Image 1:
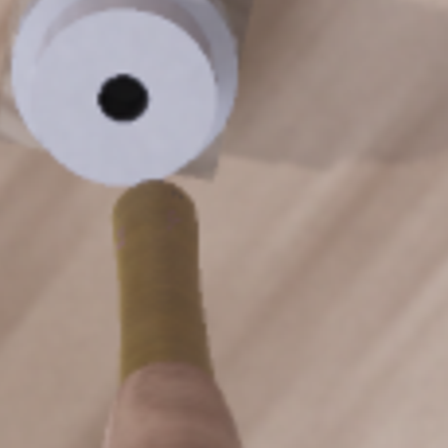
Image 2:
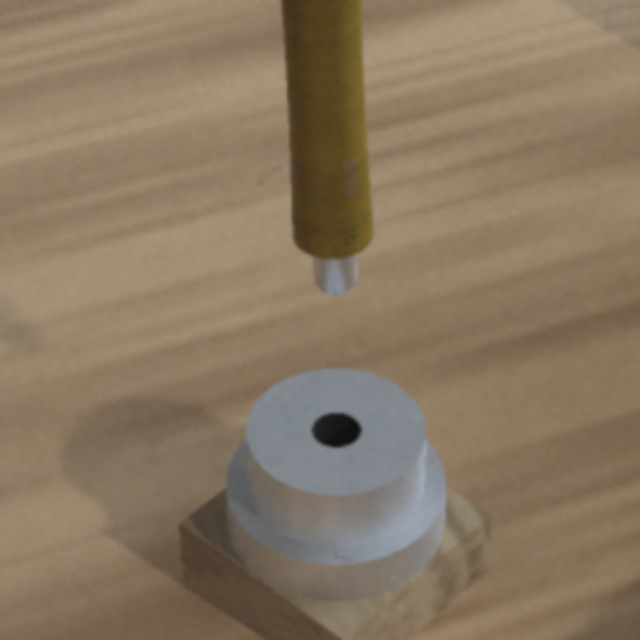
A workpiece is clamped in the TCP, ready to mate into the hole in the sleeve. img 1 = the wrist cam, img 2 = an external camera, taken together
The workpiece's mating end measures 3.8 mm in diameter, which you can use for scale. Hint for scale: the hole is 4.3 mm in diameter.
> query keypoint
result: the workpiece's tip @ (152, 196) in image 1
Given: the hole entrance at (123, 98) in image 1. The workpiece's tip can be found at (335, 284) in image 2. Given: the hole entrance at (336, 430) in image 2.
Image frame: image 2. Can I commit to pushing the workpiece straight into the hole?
Not yet. Tilt the workpiece's back end 2° right, pivoting on its tip. Shift the workpiece 5 mm to the near side. Then push it straight in.
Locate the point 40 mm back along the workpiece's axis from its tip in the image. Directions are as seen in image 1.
(167, 394)
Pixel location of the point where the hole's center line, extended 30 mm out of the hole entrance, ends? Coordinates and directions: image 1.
(116, 227)
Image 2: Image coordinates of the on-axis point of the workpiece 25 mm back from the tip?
(323, 42)
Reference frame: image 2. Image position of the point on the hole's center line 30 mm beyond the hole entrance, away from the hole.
(337, 160)
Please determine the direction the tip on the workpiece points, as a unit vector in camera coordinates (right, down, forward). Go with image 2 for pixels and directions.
[-0.04, 0.67, 0.74]
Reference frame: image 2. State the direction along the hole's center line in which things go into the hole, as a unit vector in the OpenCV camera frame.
[-0.08, 0.67, 0.74]
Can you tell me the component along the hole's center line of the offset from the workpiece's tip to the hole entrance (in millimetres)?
13 mm
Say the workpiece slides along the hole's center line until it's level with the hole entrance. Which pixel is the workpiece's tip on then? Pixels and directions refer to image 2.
(335, 392)
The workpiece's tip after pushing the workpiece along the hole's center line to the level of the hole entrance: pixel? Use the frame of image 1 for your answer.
(153, 142)
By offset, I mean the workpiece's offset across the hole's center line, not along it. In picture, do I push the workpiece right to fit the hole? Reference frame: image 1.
No
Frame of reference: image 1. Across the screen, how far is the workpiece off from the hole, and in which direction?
3 mm to the right
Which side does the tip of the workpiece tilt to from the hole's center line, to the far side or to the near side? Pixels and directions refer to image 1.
Far side
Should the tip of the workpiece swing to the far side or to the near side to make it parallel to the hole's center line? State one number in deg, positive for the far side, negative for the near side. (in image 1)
-2
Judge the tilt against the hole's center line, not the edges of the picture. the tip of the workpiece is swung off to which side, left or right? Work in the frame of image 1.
left
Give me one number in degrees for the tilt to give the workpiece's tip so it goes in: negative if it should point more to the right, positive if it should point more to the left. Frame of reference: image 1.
-2°
